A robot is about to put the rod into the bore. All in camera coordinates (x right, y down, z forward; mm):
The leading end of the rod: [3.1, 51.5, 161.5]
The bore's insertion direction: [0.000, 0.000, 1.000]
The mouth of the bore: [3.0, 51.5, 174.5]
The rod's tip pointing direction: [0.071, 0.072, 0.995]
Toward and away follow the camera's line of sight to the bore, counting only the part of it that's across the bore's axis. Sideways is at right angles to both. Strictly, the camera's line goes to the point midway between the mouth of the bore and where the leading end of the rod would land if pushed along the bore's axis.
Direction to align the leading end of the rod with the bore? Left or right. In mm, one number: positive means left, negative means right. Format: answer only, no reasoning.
0
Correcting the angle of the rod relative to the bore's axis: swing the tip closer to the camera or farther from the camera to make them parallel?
Closer
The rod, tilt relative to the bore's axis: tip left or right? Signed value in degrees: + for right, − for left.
+4
